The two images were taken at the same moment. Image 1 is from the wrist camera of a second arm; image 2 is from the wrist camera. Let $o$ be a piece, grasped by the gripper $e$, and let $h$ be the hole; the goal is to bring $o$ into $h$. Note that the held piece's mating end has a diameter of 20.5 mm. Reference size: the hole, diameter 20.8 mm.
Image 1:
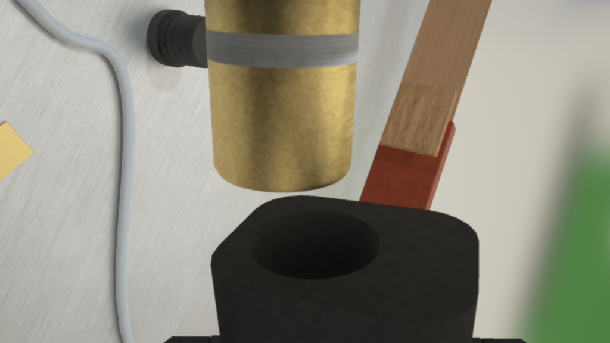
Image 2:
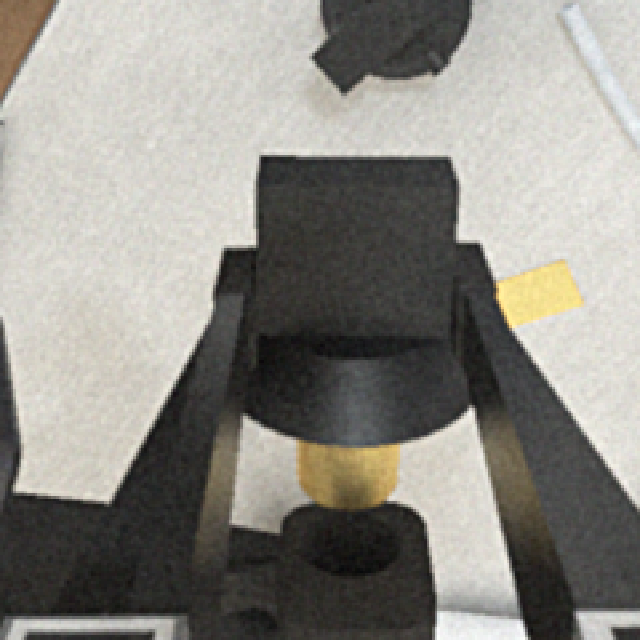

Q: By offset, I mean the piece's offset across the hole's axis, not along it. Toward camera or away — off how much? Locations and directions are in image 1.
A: 1.4 mm away from the camera.
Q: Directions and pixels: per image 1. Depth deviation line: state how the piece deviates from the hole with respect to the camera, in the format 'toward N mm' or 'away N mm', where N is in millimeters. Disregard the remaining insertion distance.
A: away 1.4 mm
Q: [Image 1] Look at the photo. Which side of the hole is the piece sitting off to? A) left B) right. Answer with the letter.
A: A
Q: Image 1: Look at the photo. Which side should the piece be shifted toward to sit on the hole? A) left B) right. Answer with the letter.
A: B
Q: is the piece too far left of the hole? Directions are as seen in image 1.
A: yes
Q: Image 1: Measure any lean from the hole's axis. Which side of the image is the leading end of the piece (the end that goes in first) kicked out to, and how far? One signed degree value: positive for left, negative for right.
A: 3°
